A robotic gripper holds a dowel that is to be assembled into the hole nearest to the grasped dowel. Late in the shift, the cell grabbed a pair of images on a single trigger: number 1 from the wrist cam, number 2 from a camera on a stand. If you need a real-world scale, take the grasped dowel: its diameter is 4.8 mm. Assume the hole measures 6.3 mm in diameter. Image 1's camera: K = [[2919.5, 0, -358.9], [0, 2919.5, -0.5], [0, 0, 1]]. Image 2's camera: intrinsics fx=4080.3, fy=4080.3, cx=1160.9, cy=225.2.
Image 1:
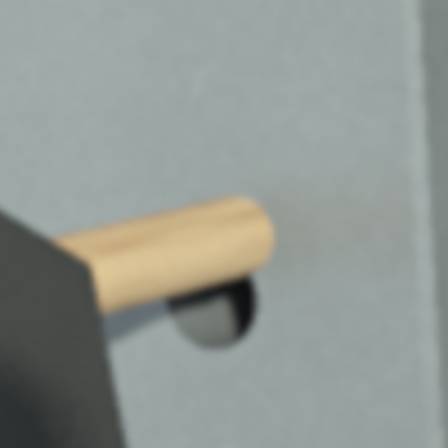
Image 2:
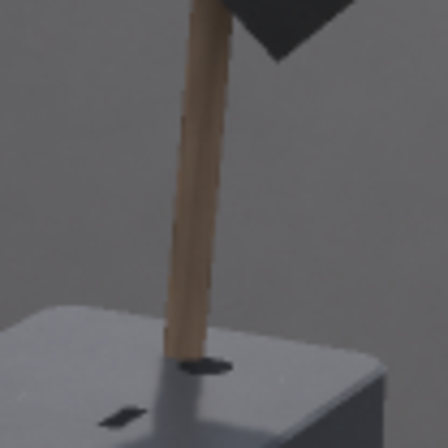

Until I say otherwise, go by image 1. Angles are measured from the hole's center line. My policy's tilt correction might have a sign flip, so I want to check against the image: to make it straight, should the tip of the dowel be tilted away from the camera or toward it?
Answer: The tip should be tilted toward the camera.
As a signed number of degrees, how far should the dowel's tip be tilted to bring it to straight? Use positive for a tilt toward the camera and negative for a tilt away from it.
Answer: +2°
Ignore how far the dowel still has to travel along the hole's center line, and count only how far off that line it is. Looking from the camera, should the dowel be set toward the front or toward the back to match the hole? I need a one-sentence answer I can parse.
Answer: It should be set toward the back.
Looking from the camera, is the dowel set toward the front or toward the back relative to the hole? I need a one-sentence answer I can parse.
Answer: It is set toward the front.
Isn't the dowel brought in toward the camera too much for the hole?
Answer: Yes
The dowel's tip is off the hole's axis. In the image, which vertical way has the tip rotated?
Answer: Up
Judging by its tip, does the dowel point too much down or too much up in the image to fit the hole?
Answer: up
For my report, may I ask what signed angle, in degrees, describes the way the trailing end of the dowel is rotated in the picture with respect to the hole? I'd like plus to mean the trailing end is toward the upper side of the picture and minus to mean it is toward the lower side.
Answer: -2°
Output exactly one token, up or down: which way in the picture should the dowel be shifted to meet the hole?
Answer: down
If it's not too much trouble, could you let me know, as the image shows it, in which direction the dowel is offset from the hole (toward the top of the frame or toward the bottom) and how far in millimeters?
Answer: Toward the top of the frame, 3 mm
